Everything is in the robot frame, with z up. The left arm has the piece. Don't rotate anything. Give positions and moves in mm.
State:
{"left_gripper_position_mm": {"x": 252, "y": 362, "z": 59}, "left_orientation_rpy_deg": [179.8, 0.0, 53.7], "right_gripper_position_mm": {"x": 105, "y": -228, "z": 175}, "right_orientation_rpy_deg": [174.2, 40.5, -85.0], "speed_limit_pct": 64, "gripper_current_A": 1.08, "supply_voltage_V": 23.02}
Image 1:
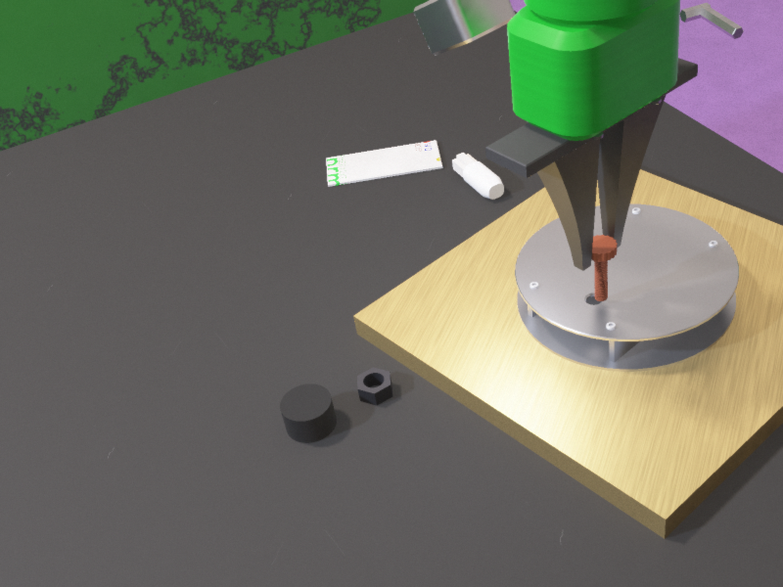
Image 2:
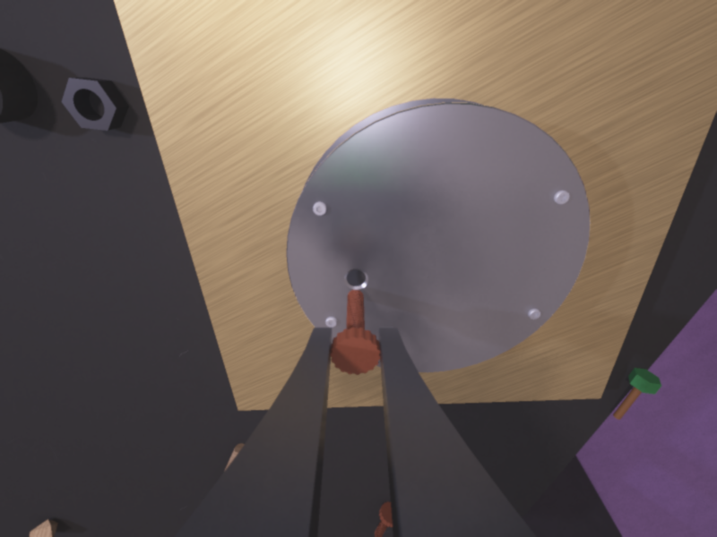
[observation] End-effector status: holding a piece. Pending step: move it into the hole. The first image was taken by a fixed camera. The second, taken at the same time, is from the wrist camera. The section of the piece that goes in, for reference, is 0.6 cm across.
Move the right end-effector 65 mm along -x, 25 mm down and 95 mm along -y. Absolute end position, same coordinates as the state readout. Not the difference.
{"x": 40, "y": -323, "z": 150}
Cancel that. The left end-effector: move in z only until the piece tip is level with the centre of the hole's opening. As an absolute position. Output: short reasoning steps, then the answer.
Now at {"x": 252, "y": 362, "z": 59}
Move by {"x": 0, "y": 0, "z": -4}
x: 252 + 0 = 252
y: 362 + 0 = 362
z: 59 - 4 = 55
So: {"x": 252, "y": 362, "z": 55}
